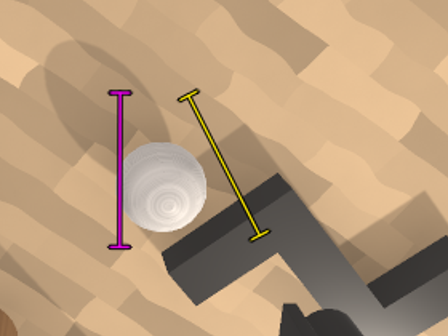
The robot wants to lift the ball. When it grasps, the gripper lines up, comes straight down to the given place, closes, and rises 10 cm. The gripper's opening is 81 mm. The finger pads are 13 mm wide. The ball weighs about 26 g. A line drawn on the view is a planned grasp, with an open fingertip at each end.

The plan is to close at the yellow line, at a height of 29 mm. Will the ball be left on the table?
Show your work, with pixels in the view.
Open fingertips: [188, 95] and [259, 235]
Way in: clear.
Between the pads: nothing. They close 4 mm to the side of it.
Answer: Yes.
